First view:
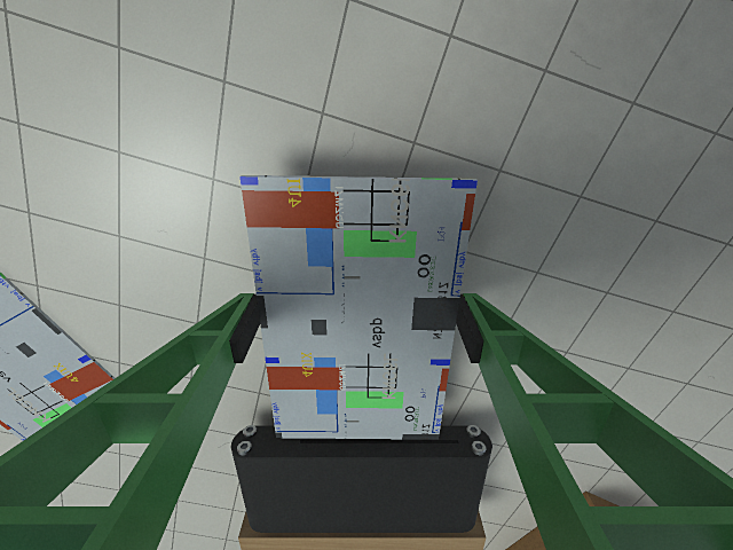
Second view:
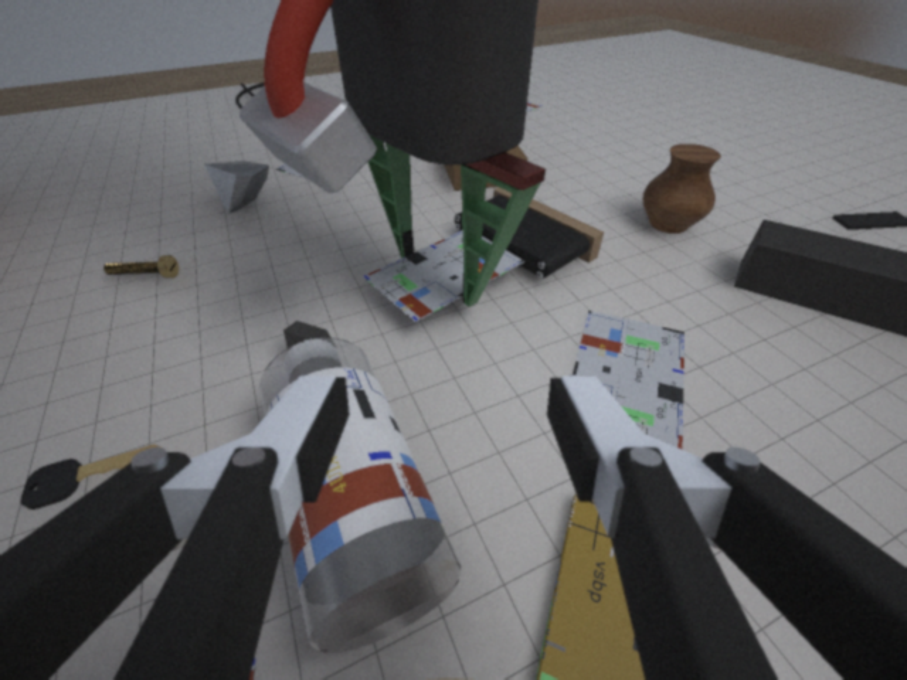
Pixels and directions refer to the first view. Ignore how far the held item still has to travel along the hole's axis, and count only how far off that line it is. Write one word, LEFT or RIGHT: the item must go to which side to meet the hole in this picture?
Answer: RIGHT

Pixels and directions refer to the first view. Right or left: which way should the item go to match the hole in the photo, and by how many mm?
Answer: Right, 7.3 mm

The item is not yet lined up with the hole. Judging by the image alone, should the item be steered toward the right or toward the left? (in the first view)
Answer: Toward the right

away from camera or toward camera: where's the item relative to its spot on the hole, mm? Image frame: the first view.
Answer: toward camera, 1.9 mm
